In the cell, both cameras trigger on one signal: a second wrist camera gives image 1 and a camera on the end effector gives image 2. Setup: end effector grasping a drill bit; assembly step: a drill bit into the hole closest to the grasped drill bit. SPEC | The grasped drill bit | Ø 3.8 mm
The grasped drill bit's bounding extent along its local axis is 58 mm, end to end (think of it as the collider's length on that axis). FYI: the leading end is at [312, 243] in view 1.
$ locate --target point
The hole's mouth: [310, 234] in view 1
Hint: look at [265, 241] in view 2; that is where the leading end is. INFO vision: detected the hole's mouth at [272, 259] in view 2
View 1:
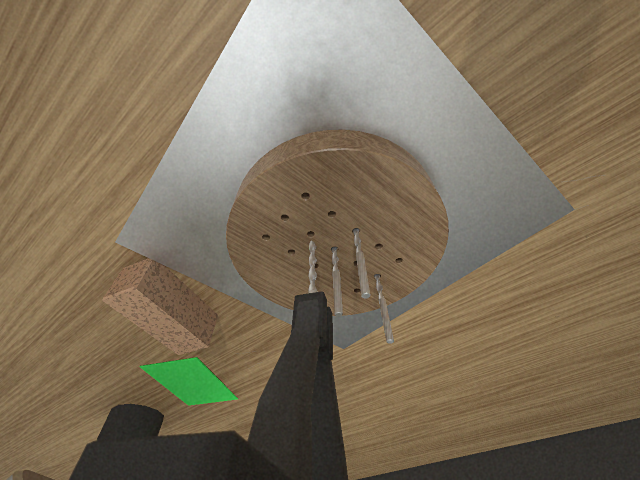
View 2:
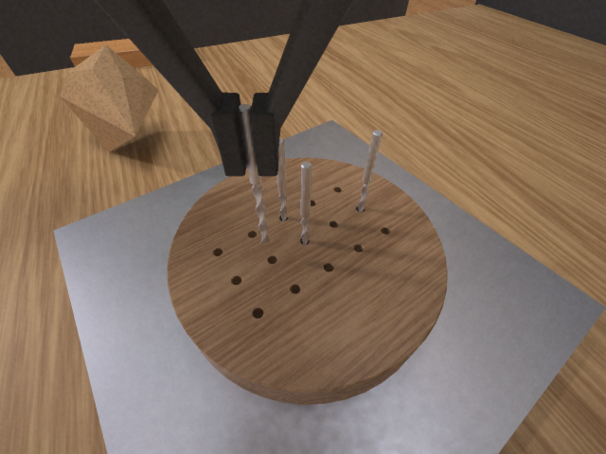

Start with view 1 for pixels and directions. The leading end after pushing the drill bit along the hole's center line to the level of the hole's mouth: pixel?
[313, 230]
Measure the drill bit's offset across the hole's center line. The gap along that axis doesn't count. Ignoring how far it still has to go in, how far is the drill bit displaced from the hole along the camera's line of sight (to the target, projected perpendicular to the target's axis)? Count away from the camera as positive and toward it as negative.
-3 mm
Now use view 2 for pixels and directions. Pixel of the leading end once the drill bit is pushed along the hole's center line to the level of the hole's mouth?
[267, 255]
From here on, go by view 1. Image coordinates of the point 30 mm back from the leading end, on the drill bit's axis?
[312, 288]
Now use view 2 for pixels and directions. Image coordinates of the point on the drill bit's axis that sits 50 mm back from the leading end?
[248, 134]
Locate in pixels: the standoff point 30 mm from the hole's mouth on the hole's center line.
[266, 212]
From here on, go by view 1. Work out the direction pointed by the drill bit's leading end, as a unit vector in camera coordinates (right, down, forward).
[-0.01, -0.62, 0.79]
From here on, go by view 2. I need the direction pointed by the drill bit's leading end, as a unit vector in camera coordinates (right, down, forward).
[0.00, 0.67, 0.74]
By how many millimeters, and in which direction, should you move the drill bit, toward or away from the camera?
2 mm toward the camera
